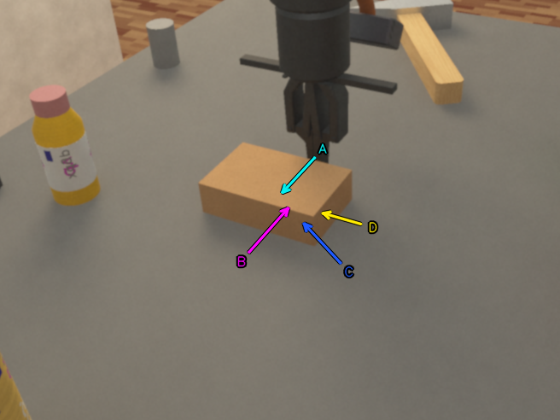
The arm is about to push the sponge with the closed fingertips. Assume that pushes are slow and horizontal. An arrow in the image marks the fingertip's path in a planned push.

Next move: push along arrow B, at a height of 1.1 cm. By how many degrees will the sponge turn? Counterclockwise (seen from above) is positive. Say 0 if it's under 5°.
11
